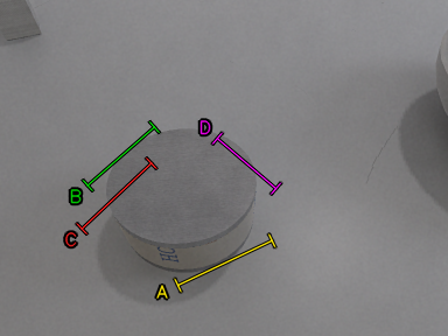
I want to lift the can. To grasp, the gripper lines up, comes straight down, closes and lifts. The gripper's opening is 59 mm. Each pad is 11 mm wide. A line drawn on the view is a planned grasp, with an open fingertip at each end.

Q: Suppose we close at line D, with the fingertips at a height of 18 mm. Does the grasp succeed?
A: No
